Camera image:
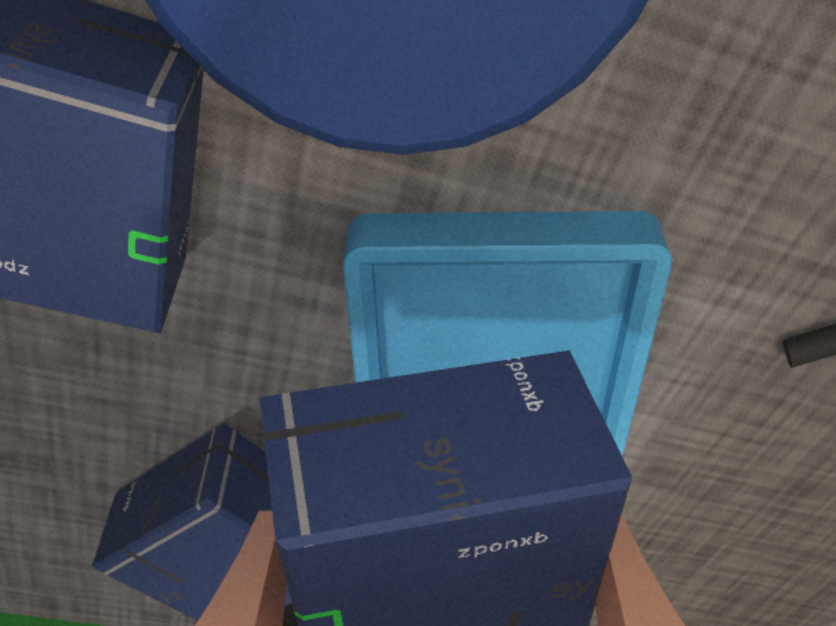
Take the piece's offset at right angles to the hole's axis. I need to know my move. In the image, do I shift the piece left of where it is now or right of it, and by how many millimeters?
Right of it, 14 mm

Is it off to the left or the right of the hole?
left

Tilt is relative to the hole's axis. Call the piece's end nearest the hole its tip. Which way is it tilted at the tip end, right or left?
left

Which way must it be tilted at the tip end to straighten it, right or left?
right

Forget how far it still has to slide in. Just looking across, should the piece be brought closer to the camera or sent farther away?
farther away

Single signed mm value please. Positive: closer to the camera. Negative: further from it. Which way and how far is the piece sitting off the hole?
19

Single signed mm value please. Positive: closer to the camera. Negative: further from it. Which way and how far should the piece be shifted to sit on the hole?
-19
